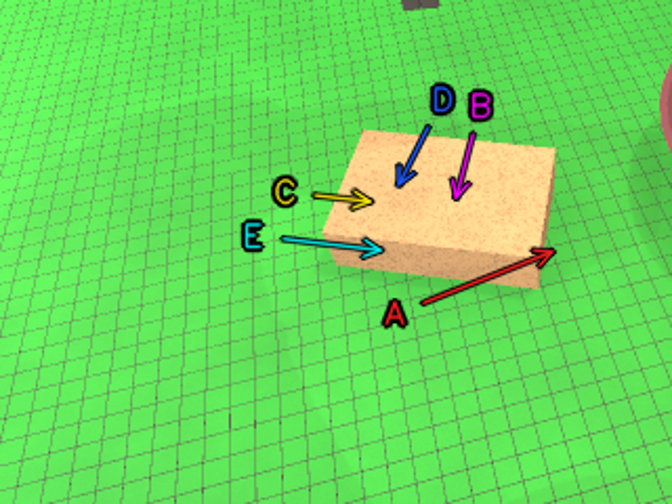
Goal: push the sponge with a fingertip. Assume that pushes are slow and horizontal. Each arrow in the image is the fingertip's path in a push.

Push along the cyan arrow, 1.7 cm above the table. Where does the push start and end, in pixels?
From (282, 238) to (380, 250)

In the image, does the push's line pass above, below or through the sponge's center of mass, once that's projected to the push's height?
Below it

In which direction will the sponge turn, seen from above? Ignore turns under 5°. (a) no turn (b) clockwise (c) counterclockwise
c
